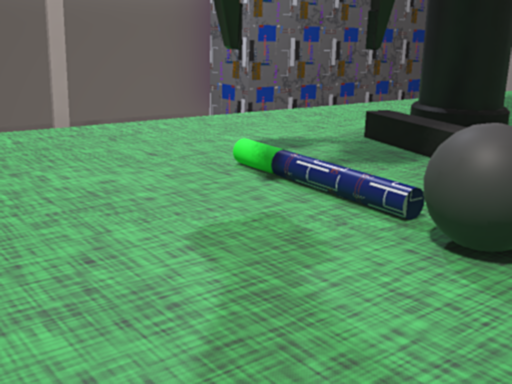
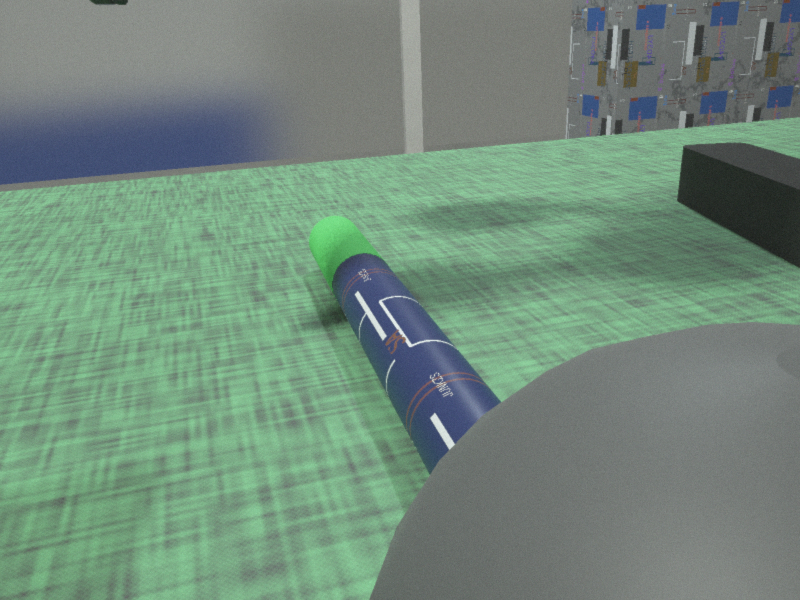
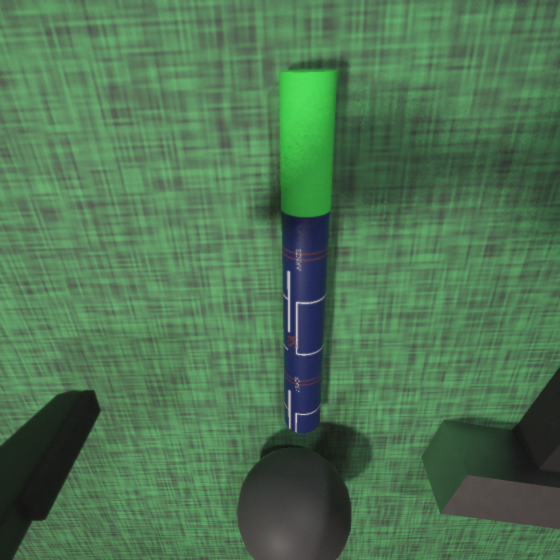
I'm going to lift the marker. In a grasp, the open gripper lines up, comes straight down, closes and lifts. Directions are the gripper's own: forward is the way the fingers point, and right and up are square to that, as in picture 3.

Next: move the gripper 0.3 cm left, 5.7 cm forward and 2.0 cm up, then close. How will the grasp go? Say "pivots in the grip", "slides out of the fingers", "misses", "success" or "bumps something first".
misses
